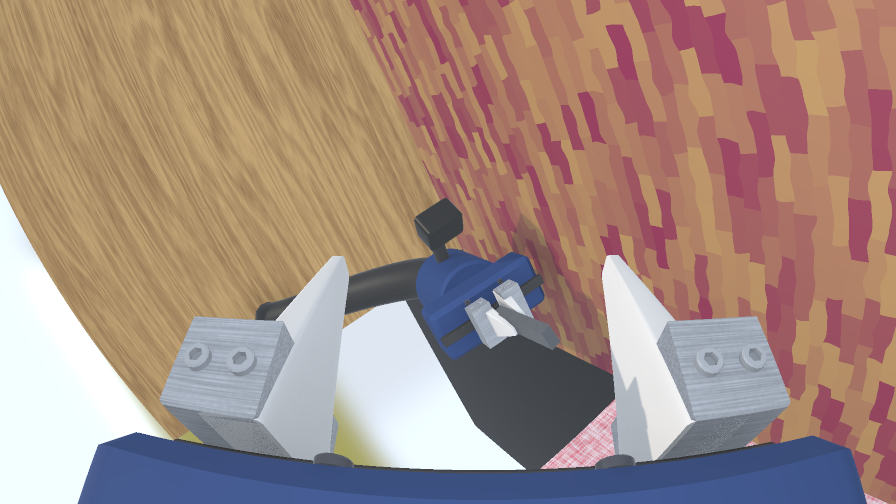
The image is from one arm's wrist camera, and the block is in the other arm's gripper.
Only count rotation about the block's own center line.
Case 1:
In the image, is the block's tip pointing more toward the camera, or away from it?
Toward
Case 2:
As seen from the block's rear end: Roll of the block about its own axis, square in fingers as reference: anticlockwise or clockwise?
Clockwise
